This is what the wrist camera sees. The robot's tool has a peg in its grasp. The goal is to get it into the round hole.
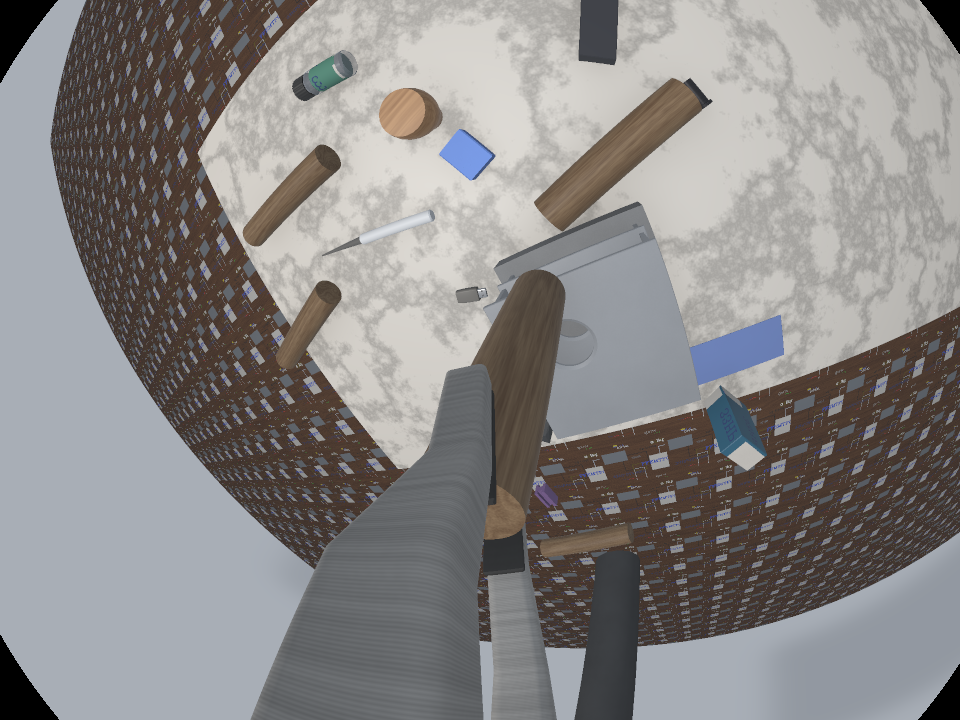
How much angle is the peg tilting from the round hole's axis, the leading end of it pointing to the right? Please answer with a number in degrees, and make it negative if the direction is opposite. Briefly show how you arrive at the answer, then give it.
Leading end at (538, 294)
50 mm back along its center line: (524, 339)
If it were straight, that would be at (524, 339)
The difference has a component of 0.0 px to the right
At about 2.39 px/mm, that's 0.0 / 2.39 = 0.0 mm
Its tail end leans asin(0.0 / 50) = 0° that way
=> 0

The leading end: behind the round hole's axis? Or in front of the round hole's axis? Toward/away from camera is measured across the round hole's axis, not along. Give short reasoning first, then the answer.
Leading end at (538, 294), round hole at (568, 345)
Gap along the axis ≈ 0.1 mm
Pushed straight in, it lands at (538, 294)
Its miss has a component of 44.1 px toward the viewer
Scale that way ≈ 1.61 px/mm
Offset = 44.1 / 1.61 = 27.4 mm
=> in front
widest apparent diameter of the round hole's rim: 52 px
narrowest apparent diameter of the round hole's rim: 45 px
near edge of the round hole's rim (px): (573, 322)
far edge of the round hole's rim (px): (563, 366)
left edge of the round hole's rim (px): (542, 340)
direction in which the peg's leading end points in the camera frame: [0.25, -0.53, 0.81]
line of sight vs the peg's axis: 23°
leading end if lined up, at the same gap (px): (568, 345)
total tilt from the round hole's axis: 0°
